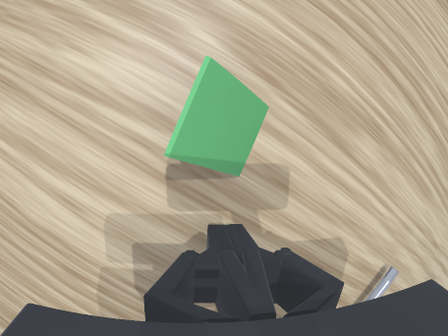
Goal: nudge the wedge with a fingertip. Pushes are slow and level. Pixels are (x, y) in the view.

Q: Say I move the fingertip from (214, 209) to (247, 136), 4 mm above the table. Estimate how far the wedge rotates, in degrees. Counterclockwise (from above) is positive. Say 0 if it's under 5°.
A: 38
